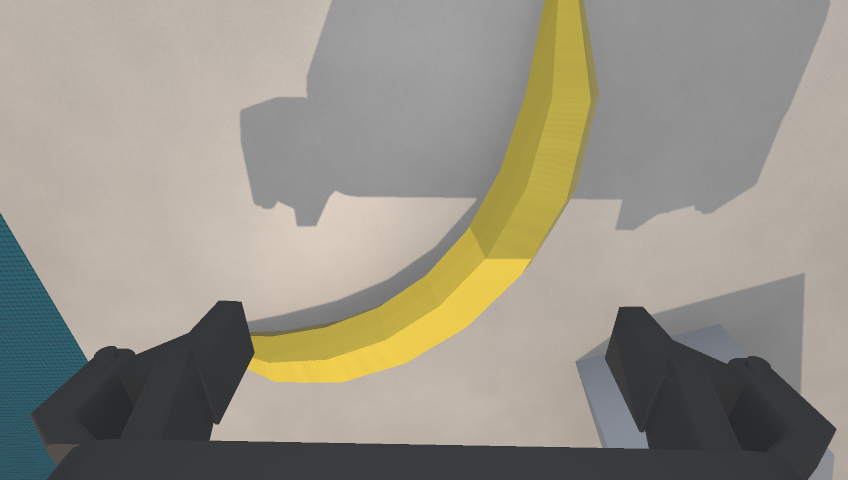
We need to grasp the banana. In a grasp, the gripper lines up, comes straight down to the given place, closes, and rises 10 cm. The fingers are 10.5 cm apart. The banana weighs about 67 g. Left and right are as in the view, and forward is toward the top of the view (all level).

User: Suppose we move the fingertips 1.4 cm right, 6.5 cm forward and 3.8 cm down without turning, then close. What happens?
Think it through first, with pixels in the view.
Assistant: Open fingertips: (300, 71) and (661, 74)
Their height above the table: 0.6 cm
Way in: clear.
The fingers overlap it by 1.3 cm from their tips.
Width at the pads: 2.2 cm
Once gripped, the pads press on it about 5° from head-on.
Weight: about 67 g
Center of mass: (429, 276), 7.6 cm horizontally from the middle of where it's gripped
The pads can hold that.
Answer: It's held firmly, and lifts cleanly.
